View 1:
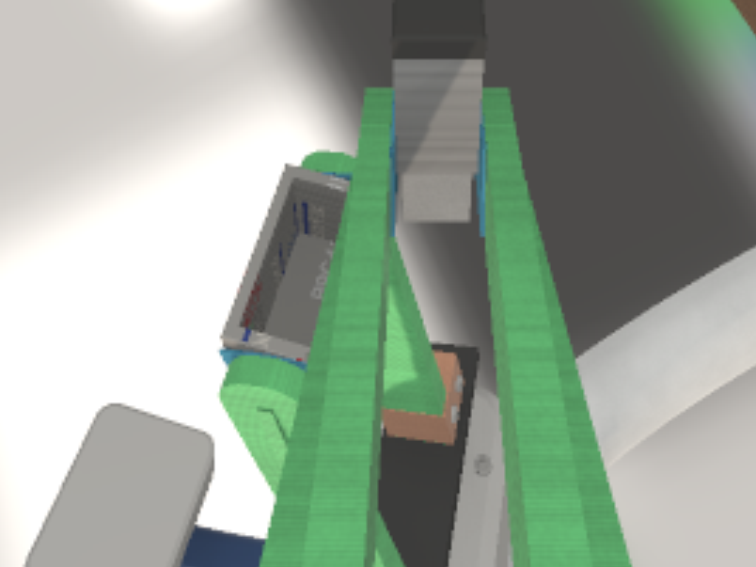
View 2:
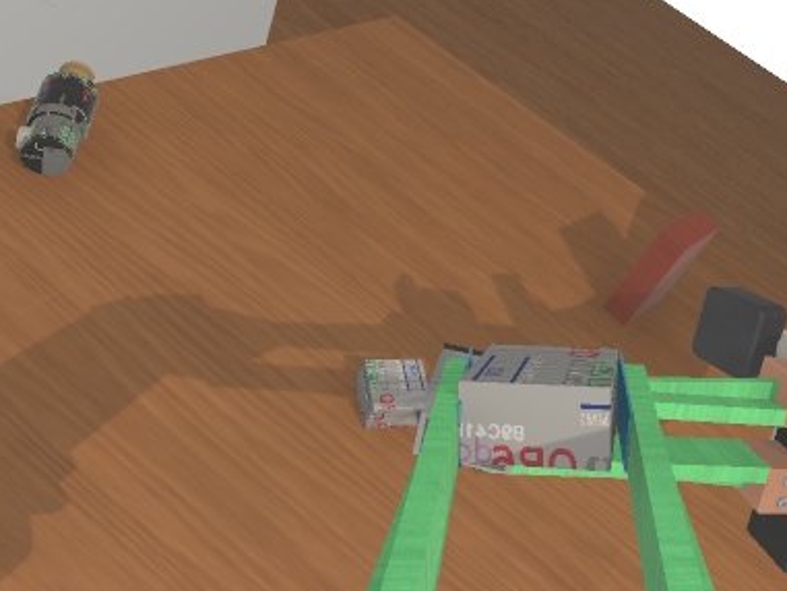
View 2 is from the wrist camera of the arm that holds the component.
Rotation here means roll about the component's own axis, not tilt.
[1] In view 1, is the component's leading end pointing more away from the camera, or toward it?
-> Toward
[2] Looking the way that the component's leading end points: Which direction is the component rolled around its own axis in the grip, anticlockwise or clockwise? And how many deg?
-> Anticlockwise, 2°
